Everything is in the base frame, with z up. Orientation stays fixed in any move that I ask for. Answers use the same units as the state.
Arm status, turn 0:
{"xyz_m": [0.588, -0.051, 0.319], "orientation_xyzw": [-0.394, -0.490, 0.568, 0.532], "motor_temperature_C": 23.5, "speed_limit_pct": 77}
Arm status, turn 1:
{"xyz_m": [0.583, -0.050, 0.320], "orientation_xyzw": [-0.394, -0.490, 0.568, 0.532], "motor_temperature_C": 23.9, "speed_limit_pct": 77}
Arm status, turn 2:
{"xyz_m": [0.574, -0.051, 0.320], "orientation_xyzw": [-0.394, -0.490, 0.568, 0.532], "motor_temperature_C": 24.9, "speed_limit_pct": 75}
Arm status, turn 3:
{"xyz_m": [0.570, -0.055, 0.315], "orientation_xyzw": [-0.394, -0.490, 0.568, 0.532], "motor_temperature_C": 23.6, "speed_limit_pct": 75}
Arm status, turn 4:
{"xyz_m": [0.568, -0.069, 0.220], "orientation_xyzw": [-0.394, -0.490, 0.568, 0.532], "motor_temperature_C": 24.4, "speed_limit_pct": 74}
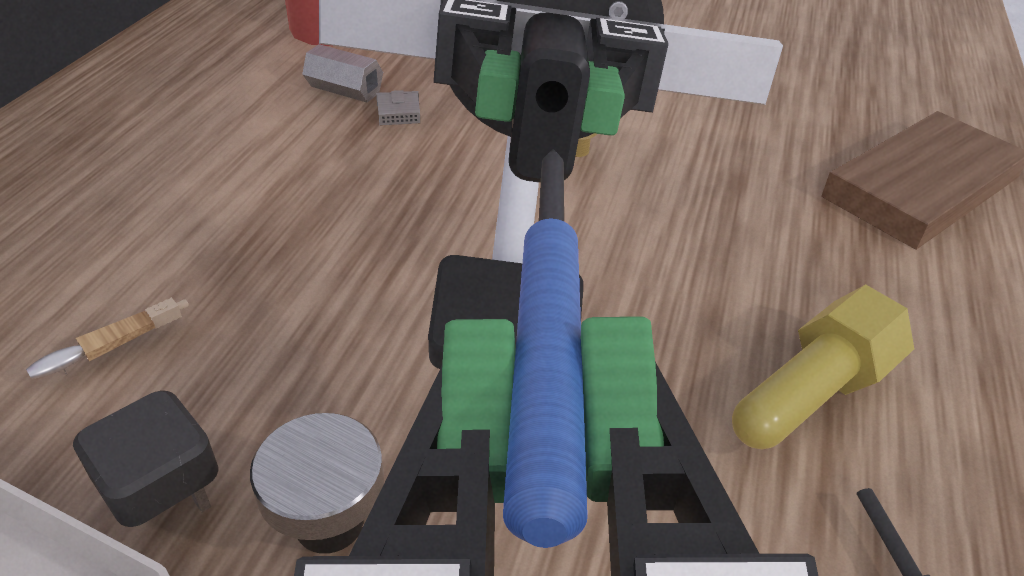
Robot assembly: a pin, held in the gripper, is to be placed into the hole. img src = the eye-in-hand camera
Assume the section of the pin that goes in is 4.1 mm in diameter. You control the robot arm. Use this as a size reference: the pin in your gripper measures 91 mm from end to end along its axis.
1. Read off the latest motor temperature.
24.4 C
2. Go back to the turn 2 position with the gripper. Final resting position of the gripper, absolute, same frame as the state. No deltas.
[0.574, -0.051, 0.320]
